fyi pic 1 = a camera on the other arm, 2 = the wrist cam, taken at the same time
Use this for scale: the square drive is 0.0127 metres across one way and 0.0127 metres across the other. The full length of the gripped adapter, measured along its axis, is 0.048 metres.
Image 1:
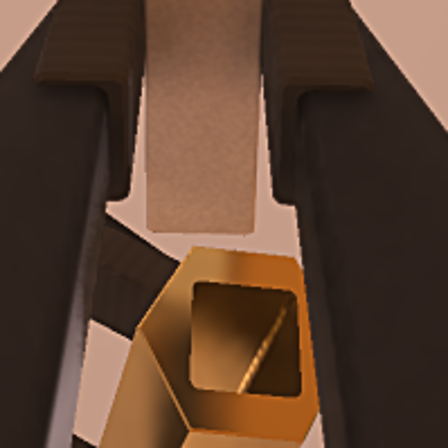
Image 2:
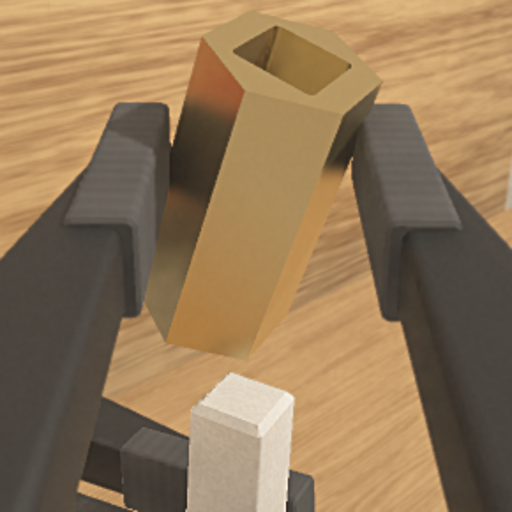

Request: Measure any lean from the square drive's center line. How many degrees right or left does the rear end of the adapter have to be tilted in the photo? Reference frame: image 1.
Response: 10° right.
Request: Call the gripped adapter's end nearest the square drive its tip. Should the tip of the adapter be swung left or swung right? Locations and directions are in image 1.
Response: It should be swung left.
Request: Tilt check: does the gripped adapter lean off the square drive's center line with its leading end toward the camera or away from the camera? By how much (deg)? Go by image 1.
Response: Toward, 19°
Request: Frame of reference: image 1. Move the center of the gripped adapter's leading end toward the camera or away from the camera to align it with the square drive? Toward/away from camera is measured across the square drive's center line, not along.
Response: Away
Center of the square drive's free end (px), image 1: [200, 204]
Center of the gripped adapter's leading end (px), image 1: [245, 337]
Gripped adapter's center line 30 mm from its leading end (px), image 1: [201, 428]
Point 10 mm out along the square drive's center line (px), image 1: [200, 266]
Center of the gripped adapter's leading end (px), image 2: [210, 300]
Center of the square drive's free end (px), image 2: [243, 397]
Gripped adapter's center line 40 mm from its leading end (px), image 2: [277, 106]
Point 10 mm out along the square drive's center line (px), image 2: [246, 341]
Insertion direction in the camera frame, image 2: [-0.05, 0.97, 0.24]
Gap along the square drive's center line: 11.7 mm
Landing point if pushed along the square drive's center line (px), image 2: [207, 363]
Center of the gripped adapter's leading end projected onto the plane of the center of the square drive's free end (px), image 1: [248, 263]
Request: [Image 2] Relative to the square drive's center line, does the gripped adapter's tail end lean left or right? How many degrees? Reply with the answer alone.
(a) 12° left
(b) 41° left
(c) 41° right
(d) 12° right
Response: d
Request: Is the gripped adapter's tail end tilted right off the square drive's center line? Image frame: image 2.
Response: Yes
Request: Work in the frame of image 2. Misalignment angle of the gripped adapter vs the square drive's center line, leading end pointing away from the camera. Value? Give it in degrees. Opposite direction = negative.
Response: 18
